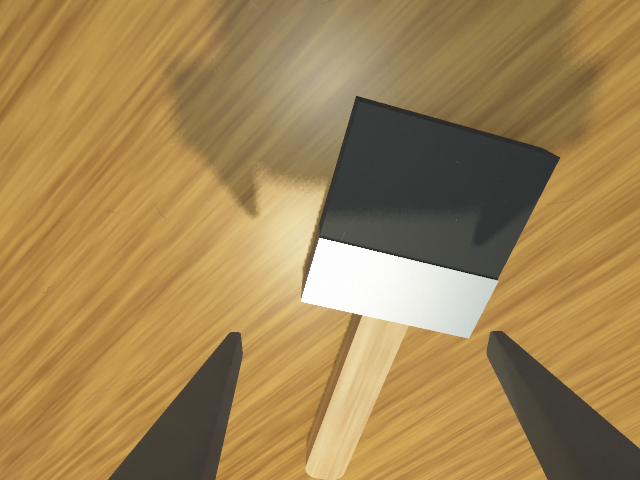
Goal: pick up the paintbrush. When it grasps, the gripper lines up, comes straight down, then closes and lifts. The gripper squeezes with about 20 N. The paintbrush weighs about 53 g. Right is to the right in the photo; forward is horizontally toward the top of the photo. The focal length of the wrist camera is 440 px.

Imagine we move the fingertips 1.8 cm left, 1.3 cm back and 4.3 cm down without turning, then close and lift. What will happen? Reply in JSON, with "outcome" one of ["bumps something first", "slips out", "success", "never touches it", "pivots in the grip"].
{"outcome": "bumps something first"}

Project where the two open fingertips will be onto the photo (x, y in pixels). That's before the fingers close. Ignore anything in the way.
[215, 296] and [395, 295]

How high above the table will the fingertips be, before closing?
0.3 cm

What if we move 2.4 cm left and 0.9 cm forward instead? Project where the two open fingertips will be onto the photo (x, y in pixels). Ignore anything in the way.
[151, 315] and [406, 314]

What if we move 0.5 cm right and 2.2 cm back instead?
[265, 400] and [494, 399]
